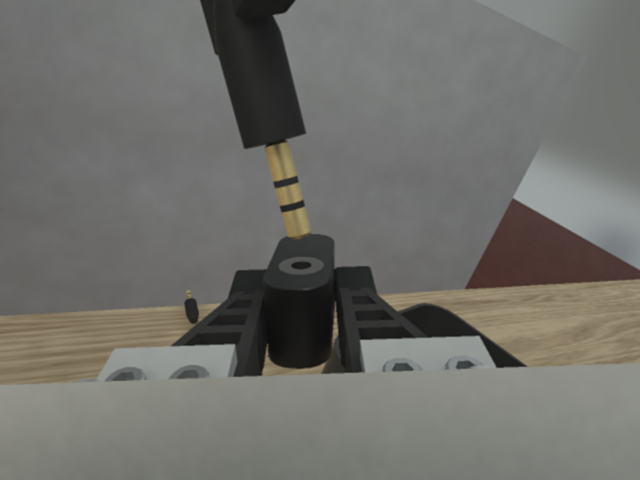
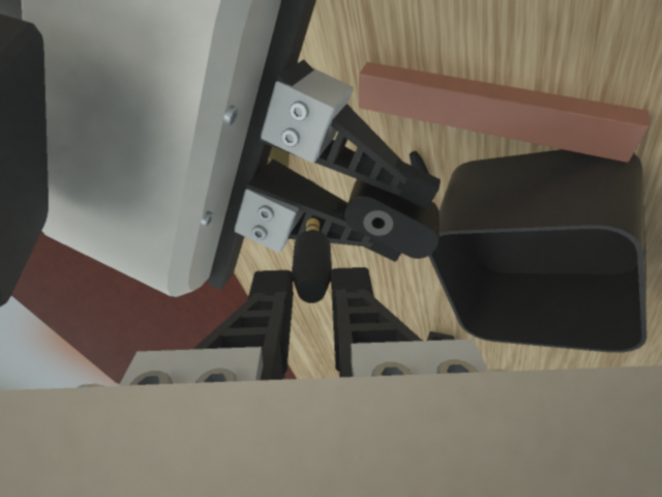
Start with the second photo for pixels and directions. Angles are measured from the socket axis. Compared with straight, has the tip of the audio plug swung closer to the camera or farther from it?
farther
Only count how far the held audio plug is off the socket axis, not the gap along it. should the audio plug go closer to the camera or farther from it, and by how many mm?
farther from the camera, 2 mm
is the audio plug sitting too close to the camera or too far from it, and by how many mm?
too close to the camera, 2 mm
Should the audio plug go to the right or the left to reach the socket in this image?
The right
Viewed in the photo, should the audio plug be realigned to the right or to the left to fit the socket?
Right
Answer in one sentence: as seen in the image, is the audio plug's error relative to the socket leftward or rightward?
Its error is leftward.
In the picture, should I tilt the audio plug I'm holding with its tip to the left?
No
